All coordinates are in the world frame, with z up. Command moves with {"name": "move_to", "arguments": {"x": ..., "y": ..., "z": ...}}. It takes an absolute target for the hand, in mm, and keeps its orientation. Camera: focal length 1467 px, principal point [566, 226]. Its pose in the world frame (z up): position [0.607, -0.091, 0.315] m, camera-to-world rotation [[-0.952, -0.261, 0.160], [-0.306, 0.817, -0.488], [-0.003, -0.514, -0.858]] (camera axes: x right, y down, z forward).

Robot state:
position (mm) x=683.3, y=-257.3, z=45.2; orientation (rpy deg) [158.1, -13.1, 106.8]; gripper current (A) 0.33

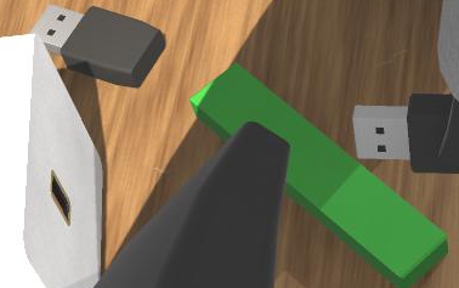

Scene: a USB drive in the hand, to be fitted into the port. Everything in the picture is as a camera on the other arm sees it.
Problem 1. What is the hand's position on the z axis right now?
45.2

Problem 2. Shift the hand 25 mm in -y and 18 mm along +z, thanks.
{"name": "move_to", "arguments": {"x": 683.3, "y": -282.3, "z": 63.2}}
